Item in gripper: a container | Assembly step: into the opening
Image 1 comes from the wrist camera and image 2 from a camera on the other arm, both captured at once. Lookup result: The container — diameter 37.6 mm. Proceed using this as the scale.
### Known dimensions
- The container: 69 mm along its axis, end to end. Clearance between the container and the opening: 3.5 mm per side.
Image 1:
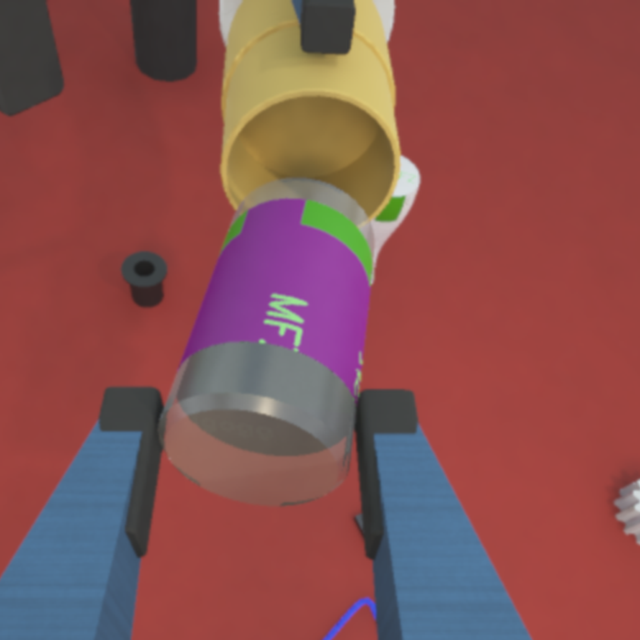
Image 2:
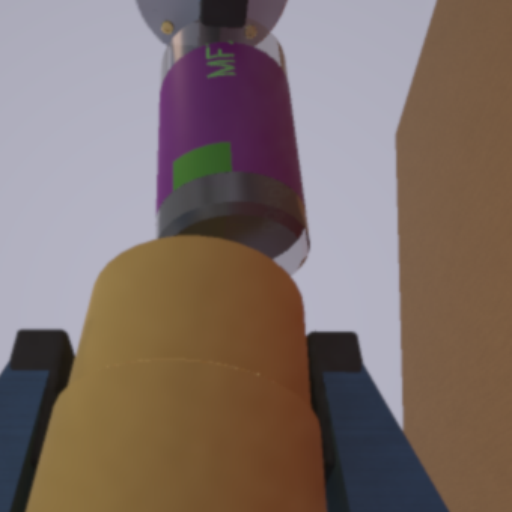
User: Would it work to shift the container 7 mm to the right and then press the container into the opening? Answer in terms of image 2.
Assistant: No. That move goes the wrong way. Swing the container's tail end 5° to the right and 10° away from the viewer, pivoting on its leading end. Shift the container 7 mm to the left. Then push it straight in.
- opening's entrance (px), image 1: [310, 176]
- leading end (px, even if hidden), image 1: [303, 238]
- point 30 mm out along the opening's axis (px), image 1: [313, 256]
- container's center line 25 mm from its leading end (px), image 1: [287, 303]
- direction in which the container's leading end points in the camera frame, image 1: [0.17, -0.78, 0.61]
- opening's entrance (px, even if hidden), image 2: [197, 313]
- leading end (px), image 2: [232, 260]
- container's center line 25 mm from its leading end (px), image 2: [228, 182]
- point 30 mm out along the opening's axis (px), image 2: [205, 224]
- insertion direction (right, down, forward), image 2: [-0.06, 0.79, -0.61]
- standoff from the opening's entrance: 16 mm
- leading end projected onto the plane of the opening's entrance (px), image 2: [230, 310]
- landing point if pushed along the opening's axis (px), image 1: [302, 198]

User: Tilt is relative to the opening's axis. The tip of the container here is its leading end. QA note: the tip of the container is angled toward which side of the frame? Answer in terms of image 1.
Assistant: Right

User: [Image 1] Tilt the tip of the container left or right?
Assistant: Left
